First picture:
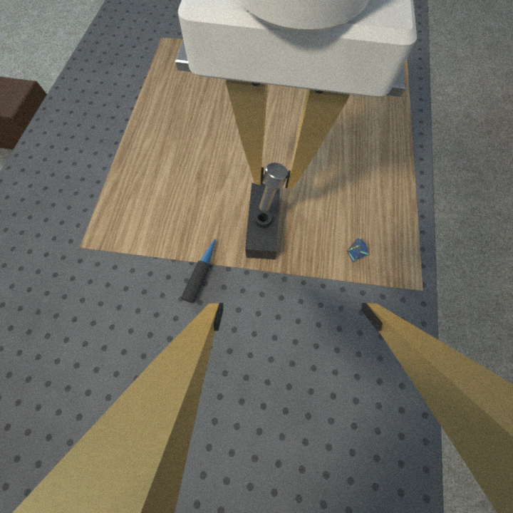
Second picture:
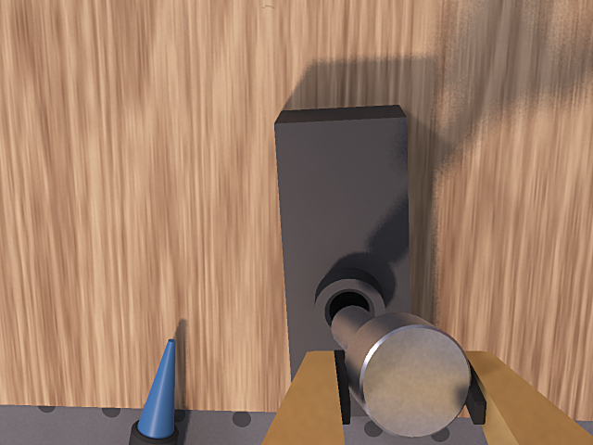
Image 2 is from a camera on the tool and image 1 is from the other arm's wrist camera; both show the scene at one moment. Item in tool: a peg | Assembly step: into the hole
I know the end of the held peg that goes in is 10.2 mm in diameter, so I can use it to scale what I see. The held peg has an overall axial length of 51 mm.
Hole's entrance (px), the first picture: (263, 216)
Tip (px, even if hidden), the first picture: (263, 208)
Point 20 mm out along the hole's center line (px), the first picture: (263, 207)
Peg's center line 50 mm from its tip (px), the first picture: (277, 170)
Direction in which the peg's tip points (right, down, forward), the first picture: [-0.21, 0.51, 0.83]
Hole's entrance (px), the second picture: (349, 312)
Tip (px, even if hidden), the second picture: (351, 326)
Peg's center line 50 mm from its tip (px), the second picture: (415, 381)
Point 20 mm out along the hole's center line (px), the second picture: (350, 345)
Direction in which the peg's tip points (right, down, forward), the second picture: [-0.16, -0.06, 0.99]
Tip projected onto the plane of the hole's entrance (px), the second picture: (350, 304)
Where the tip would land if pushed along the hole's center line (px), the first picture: (263, 215)

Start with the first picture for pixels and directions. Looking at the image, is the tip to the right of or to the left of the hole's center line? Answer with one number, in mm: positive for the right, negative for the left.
0.5

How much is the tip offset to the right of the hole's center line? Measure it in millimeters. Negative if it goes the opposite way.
0.5

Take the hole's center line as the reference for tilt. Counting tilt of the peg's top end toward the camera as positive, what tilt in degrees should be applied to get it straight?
11°

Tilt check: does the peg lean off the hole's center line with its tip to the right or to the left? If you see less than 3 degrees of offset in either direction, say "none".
Left

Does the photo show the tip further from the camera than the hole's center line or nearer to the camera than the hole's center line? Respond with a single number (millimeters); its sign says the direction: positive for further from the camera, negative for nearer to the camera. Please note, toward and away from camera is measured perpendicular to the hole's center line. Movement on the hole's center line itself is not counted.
2.2

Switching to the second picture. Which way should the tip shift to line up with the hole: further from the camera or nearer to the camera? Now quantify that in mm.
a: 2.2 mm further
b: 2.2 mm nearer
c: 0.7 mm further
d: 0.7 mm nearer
a

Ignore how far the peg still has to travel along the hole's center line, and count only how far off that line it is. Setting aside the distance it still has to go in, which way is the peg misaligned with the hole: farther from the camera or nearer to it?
Nearer
